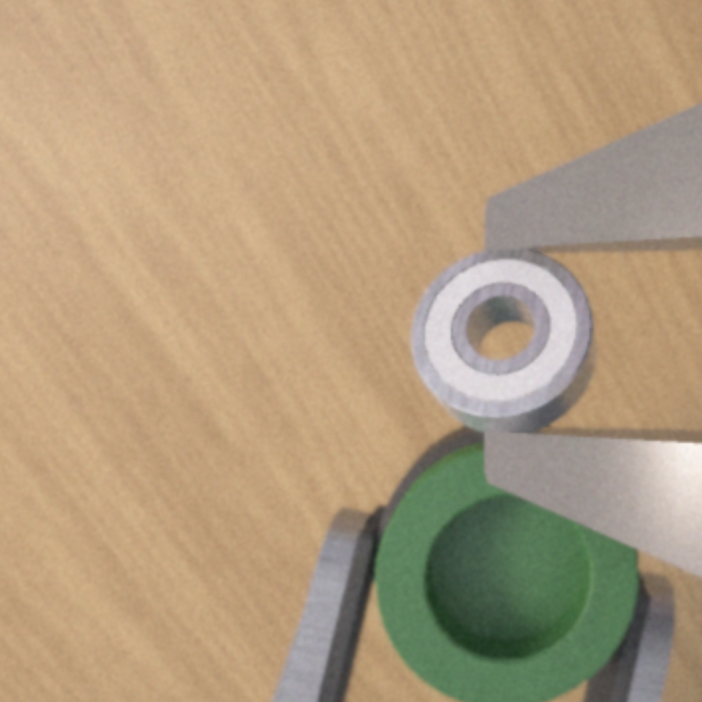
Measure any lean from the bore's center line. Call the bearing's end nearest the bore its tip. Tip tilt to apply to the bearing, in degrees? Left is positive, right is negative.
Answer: +11°

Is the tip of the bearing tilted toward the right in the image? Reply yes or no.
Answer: yes

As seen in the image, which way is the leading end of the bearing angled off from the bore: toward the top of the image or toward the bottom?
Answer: bottom

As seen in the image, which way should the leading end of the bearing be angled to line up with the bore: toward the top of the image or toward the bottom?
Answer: top

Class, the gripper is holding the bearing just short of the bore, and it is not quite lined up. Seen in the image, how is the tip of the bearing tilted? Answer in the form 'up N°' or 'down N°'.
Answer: down 22°

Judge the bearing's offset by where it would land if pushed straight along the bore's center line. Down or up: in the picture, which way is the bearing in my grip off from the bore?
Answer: up

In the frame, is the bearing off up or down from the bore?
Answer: up
